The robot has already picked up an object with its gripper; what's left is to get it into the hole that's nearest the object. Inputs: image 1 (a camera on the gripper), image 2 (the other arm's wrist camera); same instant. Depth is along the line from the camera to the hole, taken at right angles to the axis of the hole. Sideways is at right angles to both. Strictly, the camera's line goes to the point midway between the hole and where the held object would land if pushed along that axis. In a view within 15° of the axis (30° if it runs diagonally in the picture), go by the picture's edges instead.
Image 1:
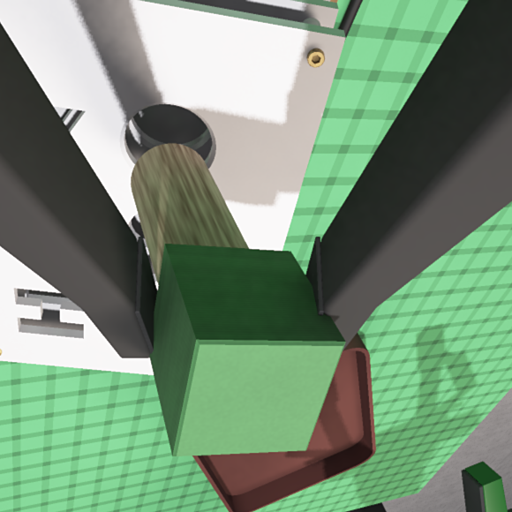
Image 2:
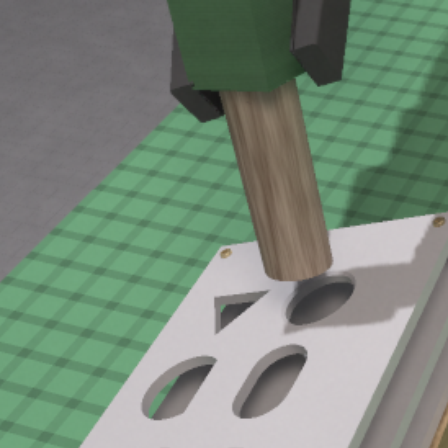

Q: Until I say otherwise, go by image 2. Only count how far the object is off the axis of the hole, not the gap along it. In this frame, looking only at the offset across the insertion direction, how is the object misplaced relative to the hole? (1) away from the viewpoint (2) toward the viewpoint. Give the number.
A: 2
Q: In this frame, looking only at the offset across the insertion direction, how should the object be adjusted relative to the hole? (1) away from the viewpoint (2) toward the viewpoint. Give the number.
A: 1
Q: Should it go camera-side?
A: No.
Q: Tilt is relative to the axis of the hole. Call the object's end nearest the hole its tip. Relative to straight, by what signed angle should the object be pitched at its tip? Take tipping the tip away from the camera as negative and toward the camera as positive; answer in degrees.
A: -2.4°
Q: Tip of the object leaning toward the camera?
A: Yes
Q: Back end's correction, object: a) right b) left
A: b
